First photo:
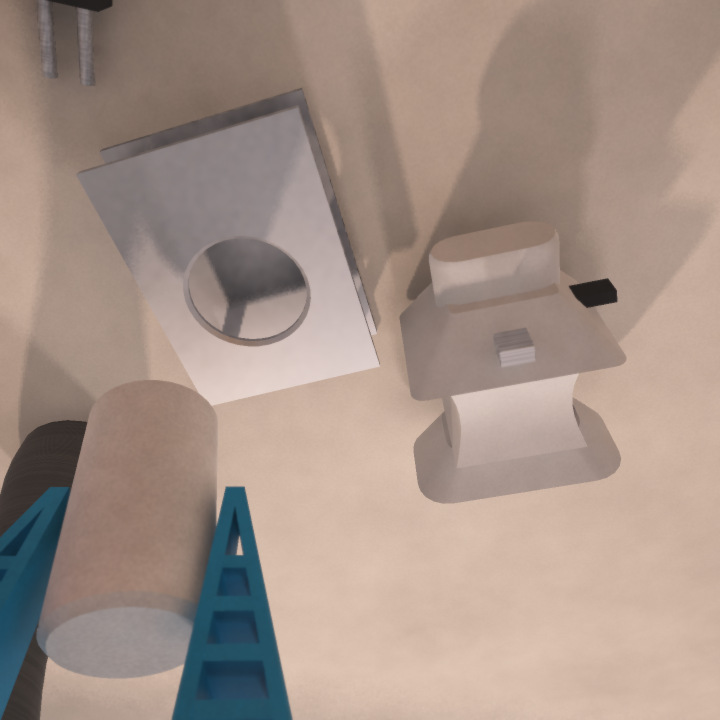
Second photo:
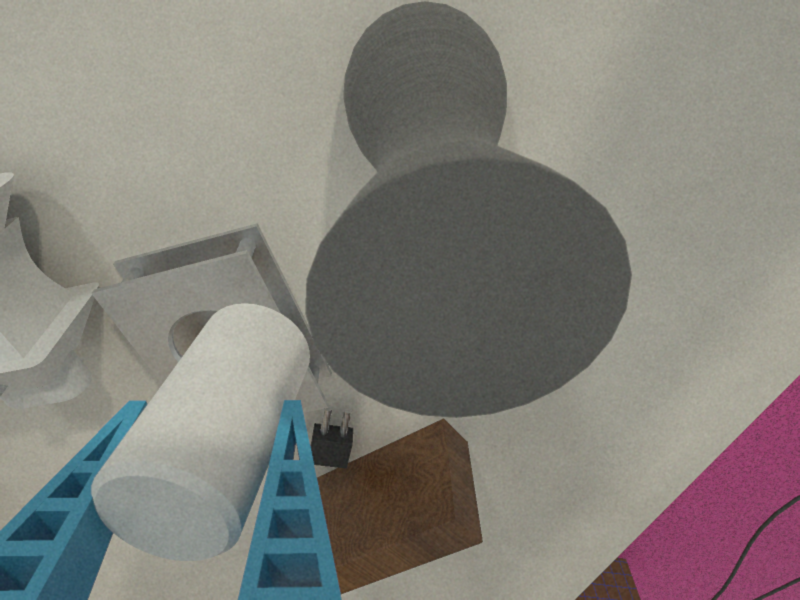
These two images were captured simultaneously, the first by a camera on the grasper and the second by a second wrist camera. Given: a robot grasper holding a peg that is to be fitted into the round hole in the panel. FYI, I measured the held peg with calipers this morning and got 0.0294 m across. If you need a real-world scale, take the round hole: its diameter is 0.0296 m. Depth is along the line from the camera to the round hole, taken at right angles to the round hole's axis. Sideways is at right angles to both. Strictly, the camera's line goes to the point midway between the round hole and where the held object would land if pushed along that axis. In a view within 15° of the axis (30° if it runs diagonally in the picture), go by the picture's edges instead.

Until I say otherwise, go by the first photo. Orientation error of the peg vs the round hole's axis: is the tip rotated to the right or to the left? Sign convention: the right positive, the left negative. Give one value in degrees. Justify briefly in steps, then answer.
Tip at [155, 420]
50 mm back along its center line: [130, 620]
If it were straight, that would be at [85, 612]
The difference has a component of 45.7 px to the right
At about 5.9 px/mm, that's 45.7 / 5.9 = 7.7 mm
Its back end leans asin(7.7 / 50) = 9° that way, so its tip points to the left
Final answer: -9
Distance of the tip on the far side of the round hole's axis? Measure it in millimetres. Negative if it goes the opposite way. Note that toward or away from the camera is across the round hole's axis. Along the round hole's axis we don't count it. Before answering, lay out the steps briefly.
The first photo: tip at [155, 420], round hole at [247, 294]
The second photo: tip at [259, 344], round hole at [217, 347]
Let g be the gap along the axis, d the offset away from the first photo's camera, and s the offset to the right in the first photo
s ≈ -11.9 mm
In the first photo it looks 34.8 mm out along the axis: 0.52 g + 0.85 d + 0.06 s = 34.8
In the second photo it looks -4.1 mm out along the axis: 0.71 g - 0.7 d + 0.04 s = -4.1
Solving: g = 22.5 mm, d = 28.0 mm
Final answer: 28.0
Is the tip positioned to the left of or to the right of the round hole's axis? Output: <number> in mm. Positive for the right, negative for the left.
-11.9
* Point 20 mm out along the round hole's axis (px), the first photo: [236, 339]
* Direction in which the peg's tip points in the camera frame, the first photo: [-0.16, -0.65, 0.75]
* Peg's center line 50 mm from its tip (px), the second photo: [173, 501]
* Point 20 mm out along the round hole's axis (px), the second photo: [200, 392]
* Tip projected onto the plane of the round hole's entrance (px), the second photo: [273, 295]
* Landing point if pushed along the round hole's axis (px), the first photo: [176, 364]
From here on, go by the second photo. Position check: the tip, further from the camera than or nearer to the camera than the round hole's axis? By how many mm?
Nearer, 28.2 mm
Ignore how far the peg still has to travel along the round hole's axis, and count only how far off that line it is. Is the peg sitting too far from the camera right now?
No
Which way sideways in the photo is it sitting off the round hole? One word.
right
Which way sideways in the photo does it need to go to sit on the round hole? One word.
left
